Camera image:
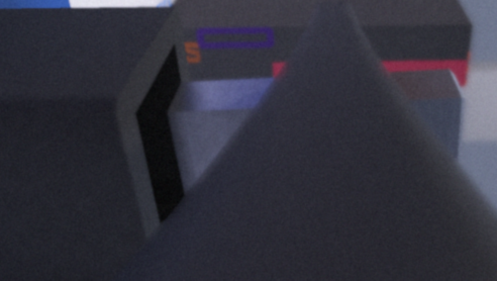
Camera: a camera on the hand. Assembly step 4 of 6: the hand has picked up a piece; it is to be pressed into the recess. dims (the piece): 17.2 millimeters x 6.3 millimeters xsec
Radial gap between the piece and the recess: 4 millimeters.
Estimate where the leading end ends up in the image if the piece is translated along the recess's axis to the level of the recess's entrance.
(178, 159)

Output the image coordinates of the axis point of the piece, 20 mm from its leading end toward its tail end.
(351, 150)

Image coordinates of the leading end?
(182, 159)

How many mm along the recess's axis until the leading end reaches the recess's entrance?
0.5 mm

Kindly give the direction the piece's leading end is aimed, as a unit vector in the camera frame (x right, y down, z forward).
[-1.00, 0.05, 0.00]

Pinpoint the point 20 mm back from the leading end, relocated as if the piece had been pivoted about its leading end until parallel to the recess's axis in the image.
(351, 157)

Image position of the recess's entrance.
(175, 167)

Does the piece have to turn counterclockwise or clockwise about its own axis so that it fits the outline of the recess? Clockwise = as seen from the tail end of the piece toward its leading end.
counterclockwise

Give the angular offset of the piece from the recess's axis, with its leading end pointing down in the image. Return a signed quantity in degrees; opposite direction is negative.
2

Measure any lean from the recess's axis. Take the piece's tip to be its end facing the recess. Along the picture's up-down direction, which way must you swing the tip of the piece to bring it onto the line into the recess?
Upward

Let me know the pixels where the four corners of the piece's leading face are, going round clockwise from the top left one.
(176, 89), (197, 196), (188, 226), (164, 114)

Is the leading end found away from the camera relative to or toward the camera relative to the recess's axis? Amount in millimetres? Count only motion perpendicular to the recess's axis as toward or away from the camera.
1.2 mm away

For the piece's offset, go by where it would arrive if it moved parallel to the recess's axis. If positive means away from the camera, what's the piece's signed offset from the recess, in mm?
+1.2 mm
